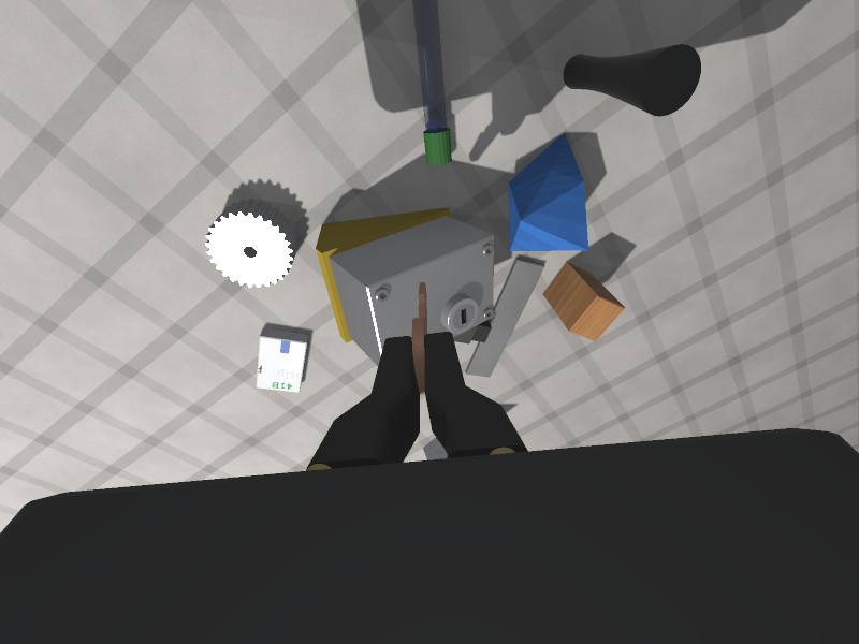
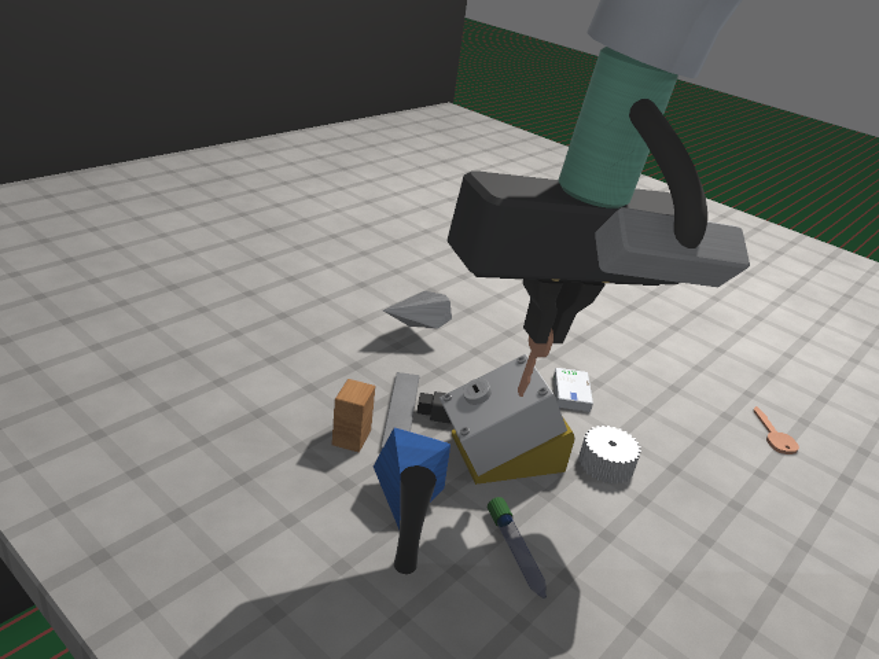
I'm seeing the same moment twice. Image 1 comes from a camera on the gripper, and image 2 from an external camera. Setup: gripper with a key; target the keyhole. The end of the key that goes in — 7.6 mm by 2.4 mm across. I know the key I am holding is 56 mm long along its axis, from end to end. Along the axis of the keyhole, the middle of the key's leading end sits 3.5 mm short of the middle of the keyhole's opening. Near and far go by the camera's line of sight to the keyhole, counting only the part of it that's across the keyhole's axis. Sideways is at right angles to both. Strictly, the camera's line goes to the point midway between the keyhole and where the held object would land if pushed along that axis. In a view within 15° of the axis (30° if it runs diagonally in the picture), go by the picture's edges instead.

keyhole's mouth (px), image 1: [463, 316]
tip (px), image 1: [422, 284]
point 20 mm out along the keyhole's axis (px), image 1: [492, 335]
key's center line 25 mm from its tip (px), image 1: [422, 320]
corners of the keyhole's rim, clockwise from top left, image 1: [460, 310], [465, 308], [466, 322], [461, 324]
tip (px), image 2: [520, 395]
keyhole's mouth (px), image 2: [475, 388]
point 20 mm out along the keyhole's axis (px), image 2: [466, 368]
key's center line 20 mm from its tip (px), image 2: [529, 370]
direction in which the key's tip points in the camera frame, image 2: [-0.23, 0.84, 0.49]
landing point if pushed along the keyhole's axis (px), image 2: [522, 398]
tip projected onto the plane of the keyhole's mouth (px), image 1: [417, 281]

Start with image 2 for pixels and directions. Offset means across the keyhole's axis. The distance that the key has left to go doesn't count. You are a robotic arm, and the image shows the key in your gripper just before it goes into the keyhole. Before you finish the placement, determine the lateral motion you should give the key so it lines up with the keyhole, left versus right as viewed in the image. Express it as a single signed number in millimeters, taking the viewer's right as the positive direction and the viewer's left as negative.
-25.6 mm

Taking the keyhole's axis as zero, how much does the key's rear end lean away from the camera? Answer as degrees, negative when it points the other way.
4

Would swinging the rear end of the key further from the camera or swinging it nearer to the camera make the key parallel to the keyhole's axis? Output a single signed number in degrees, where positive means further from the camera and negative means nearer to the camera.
-4

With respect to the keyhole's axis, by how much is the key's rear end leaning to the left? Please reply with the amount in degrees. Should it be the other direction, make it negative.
-34

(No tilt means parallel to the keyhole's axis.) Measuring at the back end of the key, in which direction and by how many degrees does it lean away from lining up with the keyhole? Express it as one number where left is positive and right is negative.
-34°

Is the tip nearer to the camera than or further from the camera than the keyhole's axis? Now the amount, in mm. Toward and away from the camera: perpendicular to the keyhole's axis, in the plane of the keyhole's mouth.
nearer, 26.5 mm

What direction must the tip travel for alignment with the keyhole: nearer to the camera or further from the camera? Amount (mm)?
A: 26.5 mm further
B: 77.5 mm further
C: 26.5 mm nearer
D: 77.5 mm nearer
A

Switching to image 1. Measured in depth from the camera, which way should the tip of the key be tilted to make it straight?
Toward the camera
